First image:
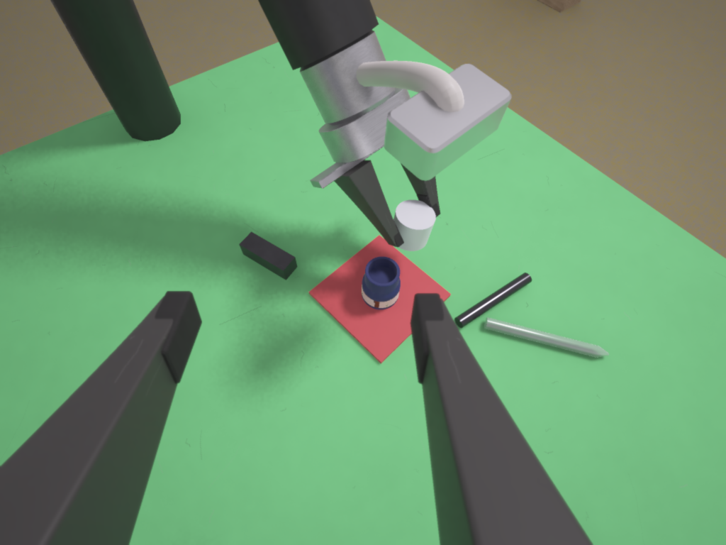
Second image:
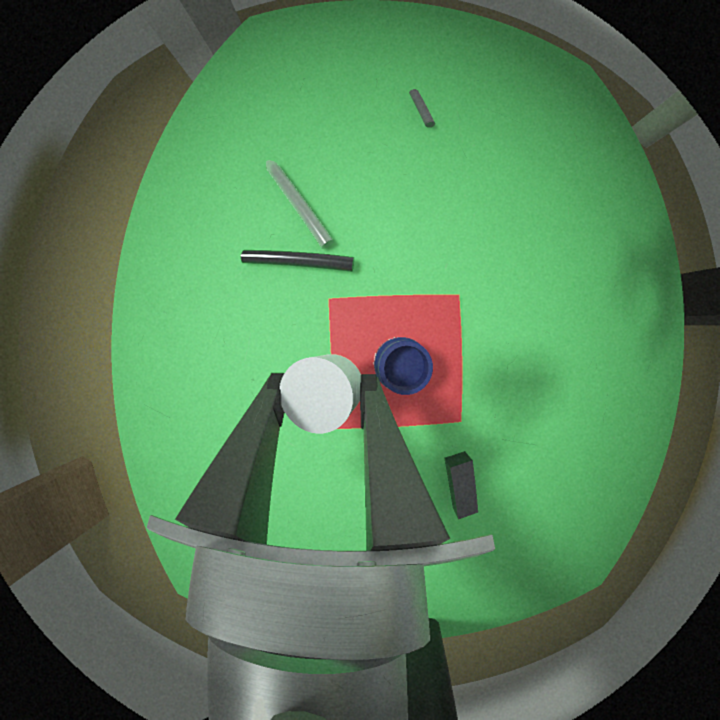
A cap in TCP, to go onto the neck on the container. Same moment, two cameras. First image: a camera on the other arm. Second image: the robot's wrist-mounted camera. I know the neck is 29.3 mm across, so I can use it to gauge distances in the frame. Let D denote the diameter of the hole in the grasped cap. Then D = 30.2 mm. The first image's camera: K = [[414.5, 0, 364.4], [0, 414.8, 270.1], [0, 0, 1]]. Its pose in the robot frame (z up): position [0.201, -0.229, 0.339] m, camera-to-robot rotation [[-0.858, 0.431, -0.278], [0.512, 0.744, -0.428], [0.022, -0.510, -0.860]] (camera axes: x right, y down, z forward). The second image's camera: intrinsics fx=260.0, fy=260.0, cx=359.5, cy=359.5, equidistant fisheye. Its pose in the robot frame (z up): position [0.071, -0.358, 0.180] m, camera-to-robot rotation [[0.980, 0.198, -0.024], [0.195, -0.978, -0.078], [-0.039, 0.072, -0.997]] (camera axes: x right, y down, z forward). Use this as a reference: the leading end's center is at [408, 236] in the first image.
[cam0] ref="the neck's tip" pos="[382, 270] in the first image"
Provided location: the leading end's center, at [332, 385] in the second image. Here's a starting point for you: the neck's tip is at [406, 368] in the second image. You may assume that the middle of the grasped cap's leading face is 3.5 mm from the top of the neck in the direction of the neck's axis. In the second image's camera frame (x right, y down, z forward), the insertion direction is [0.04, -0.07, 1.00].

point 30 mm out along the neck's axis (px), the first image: [385, 250]
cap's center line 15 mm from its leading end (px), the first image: [412, 224]
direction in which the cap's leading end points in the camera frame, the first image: [-0.12, 0.58, 0.81]
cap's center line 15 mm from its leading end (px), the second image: [323, 391]
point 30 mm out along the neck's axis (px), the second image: [416, 375]
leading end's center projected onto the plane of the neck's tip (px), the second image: [333, 384]
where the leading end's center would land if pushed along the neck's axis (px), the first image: [408, 238]
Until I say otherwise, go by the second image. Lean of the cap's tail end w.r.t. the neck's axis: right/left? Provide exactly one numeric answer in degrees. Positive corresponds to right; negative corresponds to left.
-7.5
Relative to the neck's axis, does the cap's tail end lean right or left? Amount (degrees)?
7.5° left
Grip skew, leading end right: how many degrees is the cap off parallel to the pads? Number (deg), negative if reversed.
11.6
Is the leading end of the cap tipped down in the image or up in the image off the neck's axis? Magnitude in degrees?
0.1° down
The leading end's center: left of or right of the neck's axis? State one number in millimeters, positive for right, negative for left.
-39.2
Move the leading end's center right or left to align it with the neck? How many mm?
39.2 mm right
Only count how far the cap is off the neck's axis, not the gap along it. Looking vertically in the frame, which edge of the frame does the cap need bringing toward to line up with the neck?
The top edge
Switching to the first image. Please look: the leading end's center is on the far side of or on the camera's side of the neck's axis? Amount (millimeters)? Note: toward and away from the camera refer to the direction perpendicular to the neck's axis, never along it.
36.3 mm to the far side
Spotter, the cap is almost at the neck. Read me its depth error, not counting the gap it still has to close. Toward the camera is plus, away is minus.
-36.3 mm
